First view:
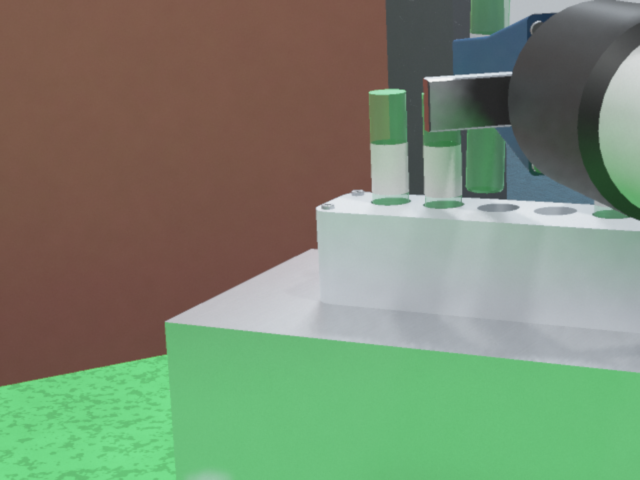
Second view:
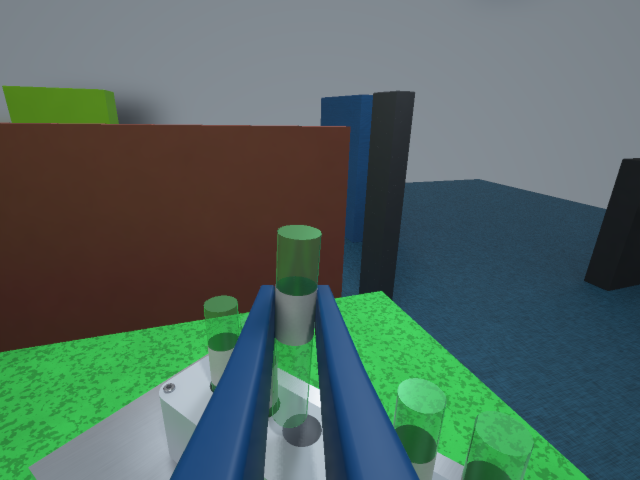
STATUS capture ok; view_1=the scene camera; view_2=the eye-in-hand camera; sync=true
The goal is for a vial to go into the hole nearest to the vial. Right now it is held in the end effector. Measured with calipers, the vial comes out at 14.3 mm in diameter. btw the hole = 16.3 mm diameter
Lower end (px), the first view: [484, 189]
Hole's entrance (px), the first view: [498, 207]
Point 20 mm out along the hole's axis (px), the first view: [497, 155]
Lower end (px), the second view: [289, 414]
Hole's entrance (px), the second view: [302, 429]
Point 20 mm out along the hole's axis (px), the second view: [302, 391]
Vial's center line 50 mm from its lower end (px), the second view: [295, 308]
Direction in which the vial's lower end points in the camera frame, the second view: [-0.07, 0.93, 0.37]
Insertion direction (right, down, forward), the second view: [-0.02, 0.94, 0.35]
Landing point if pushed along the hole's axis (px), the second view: [289, 427]
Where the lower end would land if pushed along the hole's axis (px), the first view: [484, 208]
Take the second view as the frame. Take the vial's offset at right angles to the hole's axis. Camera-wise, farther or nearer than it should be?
Farther
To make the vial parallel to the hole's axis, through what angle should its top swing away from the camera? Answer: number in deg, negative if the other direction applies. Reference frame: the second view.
1
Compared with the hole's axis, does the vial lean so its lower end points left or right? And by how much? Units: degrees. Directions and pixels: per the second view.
Left, 3°
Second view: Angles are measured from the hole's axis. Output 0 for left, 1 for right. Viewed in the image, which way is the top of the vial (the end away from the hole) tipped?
1
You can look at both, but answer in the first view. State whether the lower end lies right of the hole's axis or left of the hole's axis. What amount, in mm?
Left, 5 mm
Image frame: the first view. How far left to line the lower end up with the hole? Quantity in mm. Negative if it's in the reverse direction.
-5
